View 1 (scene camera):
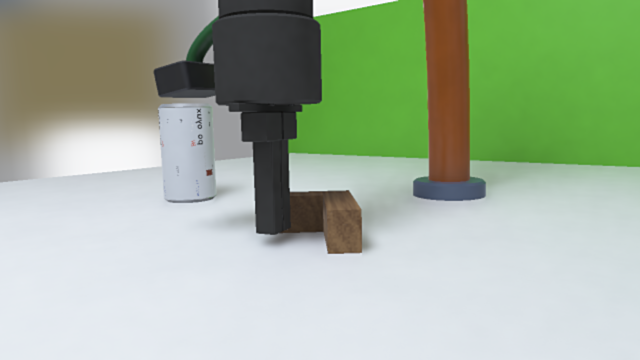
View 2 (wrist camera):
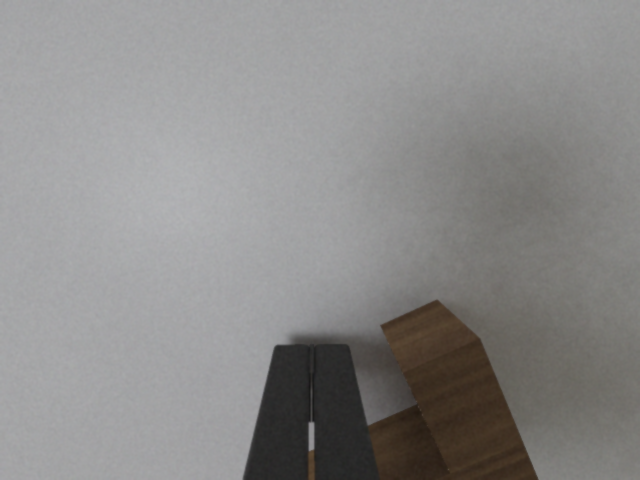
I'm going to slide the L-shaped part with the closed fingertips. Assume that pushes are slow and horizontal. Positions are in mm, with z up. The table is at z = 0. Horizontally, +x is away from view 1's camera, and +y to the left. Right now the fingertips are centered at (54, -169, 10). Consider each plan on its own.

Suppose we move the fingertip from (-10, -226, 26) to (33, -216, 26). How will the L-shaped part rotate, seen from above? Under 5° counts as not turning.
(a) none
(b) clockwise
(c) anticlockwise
a

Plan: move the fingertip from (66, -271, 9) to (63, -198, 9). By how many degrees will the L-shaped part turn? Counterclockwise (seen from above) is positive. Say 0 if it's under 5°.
-33

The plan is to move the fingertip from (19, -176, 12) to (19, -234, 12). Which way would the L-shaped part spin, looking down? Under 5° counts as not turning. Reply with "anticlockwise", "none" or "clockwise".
anticlockwise

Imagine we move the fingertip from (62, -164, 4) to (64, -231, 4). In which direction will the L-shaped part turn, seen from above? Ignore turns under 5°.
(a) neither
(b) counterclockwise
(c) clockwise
b

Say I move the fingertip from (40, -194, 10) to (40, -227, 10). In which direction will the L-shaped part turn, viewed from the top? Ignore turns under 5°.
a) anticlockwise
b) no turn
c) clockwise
a

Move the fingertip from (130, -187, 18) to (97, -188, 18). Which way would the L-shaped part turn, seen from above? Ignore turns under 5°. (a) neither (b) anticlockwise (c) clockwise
b

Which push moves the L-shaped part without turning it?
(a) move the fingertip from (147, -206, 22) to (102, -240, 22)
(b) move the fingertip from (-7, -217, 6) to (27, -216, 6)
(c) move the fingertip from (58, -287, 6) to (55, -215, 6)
(b)

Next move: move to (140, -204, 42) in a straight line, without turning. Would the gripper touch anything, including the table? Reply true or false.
true

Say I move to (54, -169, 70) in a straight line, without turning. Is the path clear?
Yes.

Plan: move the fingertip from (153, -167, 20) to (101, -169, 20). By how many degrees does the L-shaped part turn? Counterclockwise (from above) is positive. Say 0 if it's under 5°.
19
